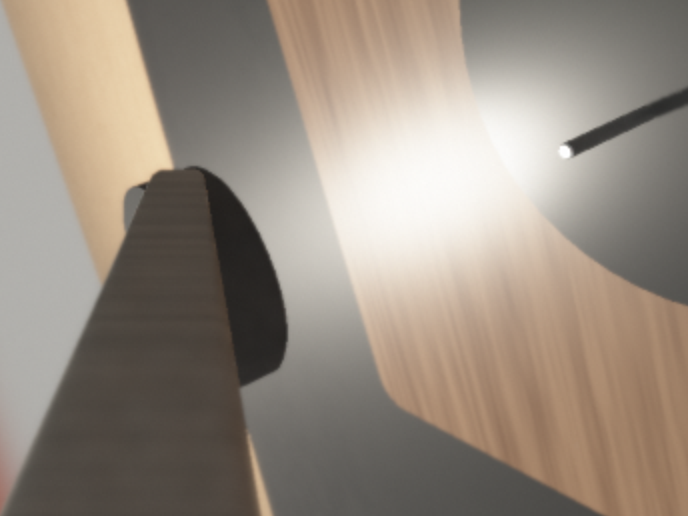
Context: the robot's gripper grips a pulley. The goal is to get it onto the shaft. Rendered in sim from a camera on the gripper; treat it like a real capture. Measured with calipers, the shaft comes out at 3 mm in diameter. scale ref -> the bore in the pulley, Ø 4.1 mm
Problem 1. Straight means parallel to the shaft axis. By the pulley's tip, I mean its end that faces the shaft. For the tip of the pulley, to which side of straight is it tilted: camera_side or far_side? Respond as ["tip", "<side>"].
["tip", "far_side"]

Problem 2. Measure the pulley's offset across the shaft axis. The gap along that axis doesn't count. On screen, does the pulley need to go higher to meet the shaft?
No

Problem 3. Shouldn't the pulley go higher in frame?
No

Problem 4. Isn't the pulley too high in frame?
Yes

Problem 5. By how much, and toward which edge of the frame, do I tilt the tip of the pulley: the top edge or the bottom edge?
2° toward the top edge

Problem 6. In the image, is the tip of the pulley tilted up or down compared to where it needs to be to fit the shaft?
down

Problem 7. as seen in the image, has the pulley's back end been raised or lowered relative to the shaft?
it's been raised.

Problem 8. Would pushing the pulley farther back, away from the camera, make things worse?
Yes
